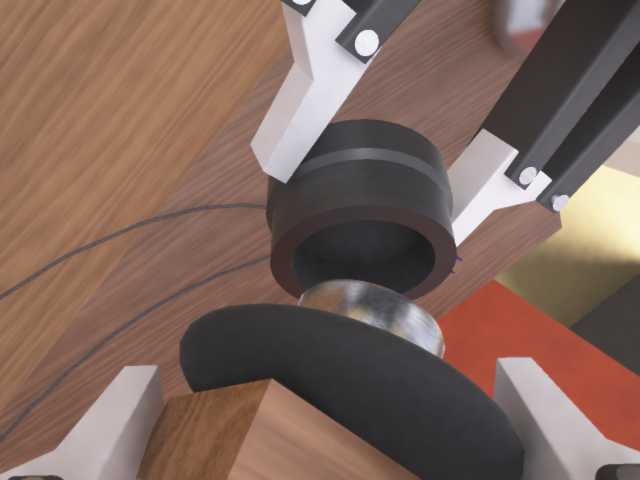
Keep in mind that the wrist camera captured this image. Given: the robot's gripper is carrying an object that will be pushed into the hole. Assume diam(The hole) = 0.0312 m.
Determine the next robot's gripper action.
Tilt the object's tail end 21° right and 3° farther from the camera, pivoting on its leading end. Shift the object 6.3 mm farther from the camera. Then push it straight in.
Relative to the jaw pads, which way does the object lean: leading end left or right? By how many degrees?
Right, 21°
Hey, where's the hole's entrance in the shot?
[362, 265]
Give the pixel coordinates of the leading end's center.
[371, 323]
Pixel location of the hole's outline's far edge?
[365, 301]
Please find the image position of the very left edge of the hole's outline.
[291, 270]
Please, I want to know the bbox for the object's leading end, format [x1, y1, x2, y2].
[304, 278, 442, 361]
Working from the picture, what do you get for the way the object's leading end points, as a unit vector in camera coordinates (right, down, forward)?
[0.35, -0.74, 0.57]
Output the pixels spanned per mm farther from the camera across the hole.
2.6
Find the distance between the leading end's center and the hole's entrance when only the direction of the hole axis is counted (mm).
17.3 mm
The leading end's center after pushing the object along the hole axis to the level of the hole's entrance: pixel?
[364, 248]
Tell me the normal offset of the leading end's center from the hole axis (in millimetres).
6.3 mm
